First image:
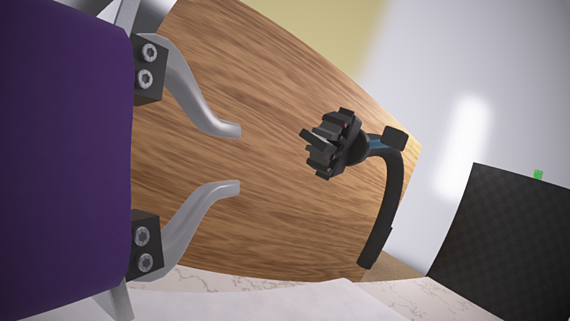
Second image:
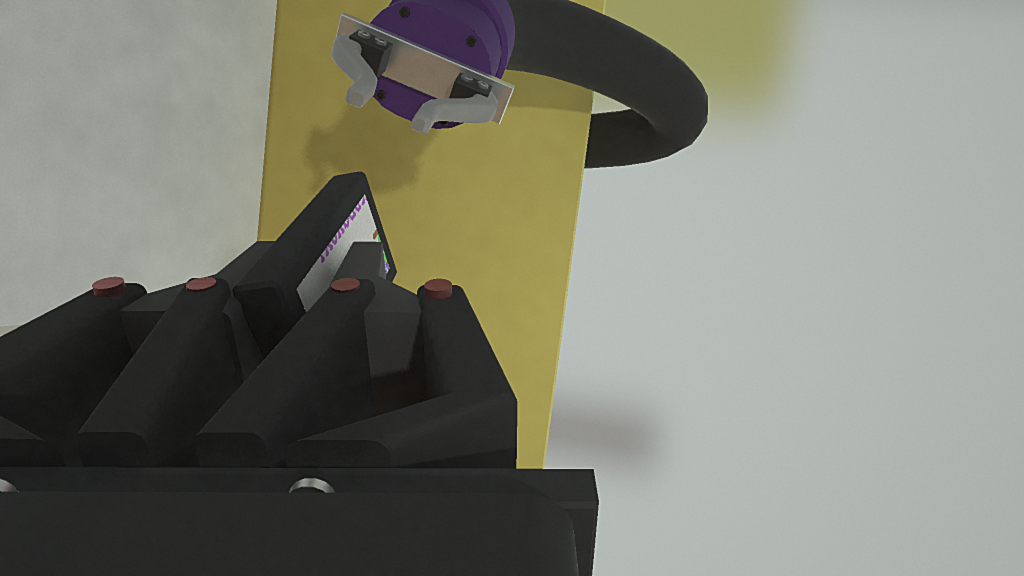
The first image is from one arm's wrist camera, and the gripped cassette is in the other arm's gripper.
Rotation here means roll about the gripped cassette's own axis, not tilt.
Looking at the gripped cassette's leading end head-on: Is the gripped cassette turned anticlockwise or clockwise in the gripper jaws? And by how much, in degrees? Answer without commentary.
clockwise, 12°
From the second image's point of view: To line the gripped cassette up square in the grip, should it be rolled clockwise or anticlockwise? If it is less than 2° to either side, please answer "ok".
clockwise
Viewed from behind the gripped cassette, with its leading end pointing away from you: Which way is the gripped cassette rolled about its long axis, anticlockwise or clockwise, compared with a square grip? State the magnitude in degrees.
anticlockwise, 12°
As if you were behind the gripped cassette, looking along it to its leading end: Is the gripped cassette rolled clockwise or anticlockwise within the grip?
anticlockwise
